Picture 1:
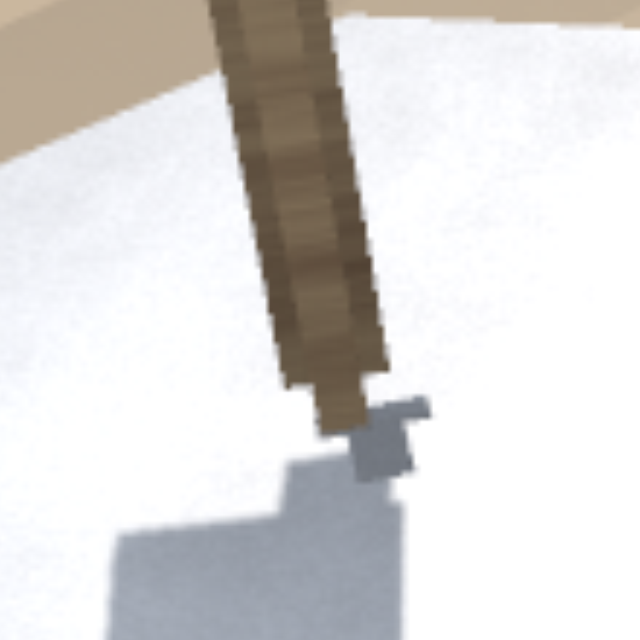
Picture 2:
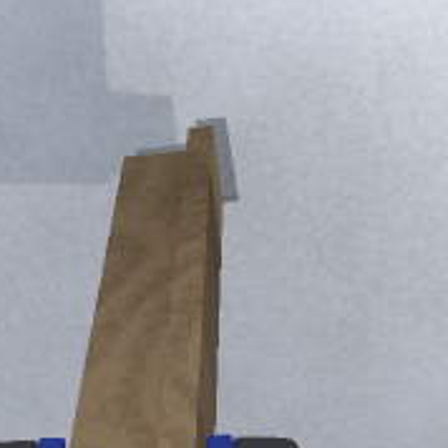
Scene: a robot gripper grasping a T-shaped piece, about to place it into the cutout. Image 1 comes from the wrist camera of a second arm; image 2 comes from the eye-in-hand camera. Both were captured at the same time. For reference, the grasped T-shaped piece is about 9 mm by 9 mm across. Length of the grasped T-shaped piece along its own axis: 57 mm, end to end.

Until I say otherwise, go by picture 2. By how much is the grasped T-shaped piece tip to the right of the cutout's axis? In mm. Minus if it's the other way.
-1.3

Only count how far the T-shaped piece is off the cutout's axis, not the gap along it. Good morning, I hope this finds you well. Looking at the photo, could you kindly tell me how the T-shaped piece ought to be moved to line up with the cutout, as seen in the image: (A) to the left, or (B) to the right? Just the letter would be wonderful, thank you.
B

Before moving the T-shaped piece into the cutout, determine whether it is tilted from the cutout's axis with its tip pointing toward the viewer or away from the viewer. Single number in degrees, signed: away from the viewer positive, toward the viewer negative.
0

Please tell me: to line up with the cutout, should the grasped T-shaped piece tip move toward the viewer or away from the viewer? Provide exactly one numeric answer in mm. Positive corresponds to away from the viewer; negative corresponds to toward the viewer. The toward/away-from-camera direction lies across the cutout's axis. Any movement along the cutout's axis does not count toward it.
2.3

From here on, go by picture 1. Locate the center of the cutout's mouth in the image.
x=378, y=441

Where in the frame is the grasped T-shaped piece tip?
x=340, y=399

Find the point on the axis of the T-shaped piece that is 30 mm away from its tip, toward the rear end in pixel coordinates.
x=287, y=111

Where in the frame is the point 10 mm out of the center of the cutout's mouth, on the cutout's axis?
x=362, y=352

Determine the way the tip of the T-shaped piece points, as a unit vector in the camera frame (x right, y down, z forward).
[0.04, 0.78, 0.63]

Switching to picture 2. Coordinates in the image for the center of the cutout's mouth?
x=185, y=166

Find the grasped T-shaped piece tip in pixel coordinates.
x=172, y=170

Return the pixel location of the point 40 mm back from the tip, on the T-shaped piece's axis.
x=146, y=406

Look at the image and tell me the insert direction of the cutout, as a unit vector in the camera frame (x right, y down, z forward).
[-0.01, -0.36, 0.93]

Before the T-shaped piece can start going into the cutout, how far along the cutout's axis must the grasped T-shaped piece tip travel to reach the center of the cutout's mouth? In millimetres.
6.1 mm

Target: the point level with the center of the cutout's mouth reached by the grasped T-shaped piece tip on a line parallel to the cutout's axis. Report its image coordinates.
x=175, y=144

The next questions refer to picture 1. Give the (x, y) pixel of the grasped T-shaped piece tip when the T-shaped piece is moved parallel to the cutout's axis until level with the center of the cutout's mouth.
x=350, y=452

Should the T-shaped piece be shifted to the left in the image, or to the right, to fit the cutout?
It should be shifted to the right.

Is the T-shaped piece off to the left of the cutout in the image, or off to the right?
It's off to the left.
